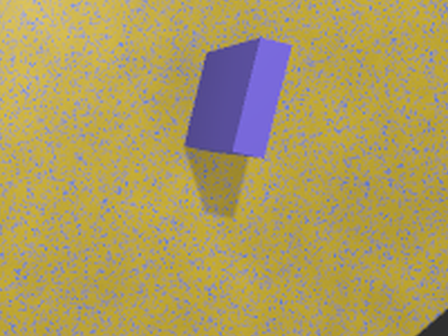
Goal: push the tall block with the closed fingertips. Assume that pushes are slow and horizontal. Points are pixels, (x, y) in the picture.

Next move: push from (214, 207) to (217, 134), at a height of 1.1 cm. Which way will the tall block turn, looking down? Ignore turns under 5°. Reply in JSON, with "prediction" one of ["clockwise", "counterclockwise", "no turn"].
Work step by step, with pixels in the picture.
In the picture, it goes mostly up.
The center of mass is at (232, 100). Projected to the push's height, it's at (215, 101).
The push's line passes through the center of mass.
Pushing up, through the center of mass, slides it with almost no turn.
Answer: {"prediction": "no turn"}
